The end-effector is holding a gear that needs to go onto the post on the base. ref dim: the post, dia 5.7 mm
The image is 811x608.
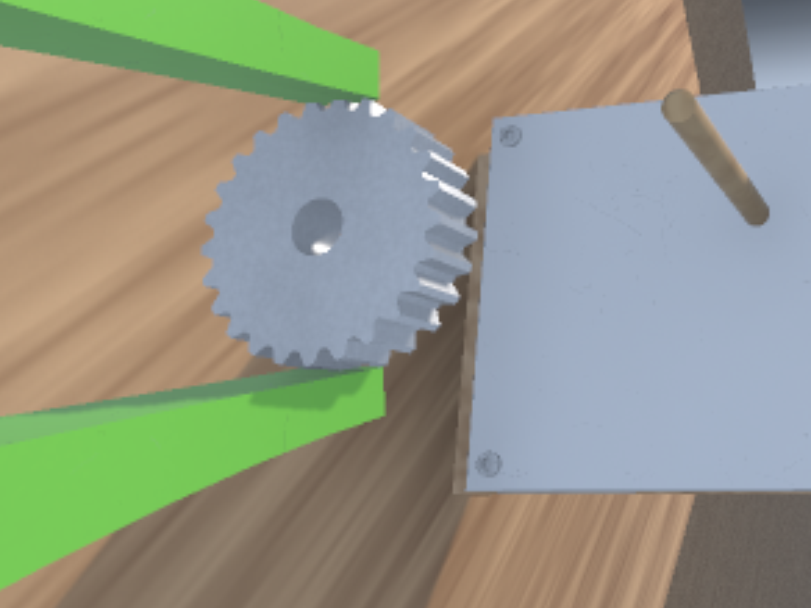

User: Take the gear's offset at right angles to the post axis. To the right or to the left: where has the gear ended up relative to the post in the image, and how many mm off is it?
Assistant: To the left, 26.4 mm
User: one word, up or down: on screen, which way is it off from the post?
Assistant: down
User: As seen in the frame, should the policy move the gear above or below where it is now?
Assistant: Above
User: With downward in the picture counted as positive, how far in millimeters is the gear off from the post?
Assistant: +31.2 mm
